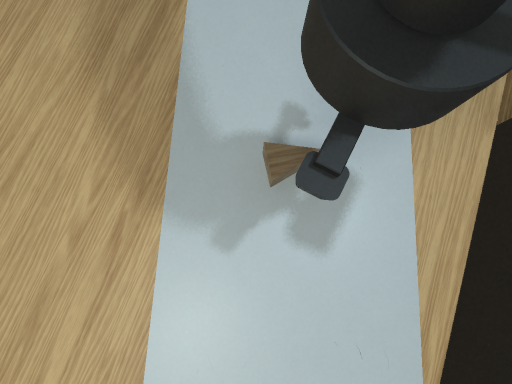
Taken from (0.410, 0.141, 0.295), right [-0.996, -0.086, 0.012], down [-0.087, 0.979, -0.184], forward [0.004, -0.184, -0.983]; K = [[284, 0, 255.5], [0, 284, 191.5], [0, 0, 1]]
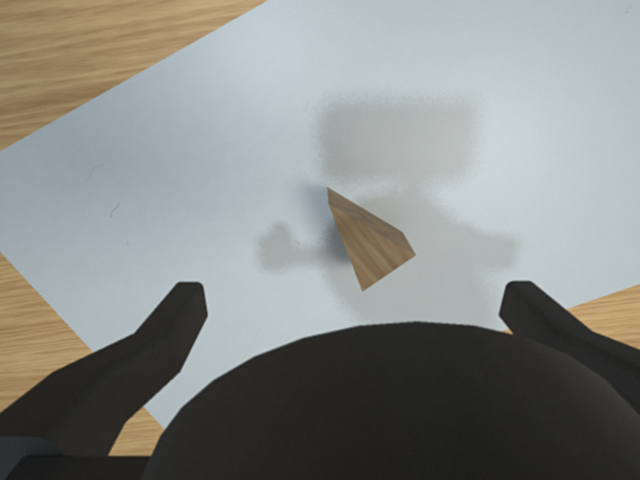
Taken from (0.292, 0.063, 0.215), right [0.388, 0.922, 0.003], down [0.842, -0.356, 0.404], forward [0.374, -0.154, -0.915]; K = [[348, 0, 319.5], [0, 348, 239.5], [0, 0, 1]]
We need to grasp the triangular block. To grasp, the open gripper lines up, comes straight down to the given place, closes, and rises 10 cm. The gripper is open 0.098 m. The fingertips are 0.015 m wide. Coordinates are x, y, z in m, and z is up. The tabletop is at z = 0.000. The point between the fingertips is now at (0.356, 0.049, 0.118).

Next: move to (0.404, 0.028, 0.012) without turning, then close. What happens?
A finger catches its edge, and pushes it aside.

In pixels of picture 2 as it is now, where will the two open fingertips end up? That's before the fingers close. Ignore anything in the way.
(261, 276) and (408, 276)

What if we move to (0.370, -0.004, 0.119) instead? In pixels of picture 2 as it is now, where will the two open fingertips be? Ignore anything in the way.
(99, 379) and (367, 378)

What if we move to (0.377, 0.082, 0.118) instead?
(323, 315) and (612, 315)

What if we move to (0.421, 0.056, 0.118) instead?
(305, 421) and (551, 420)
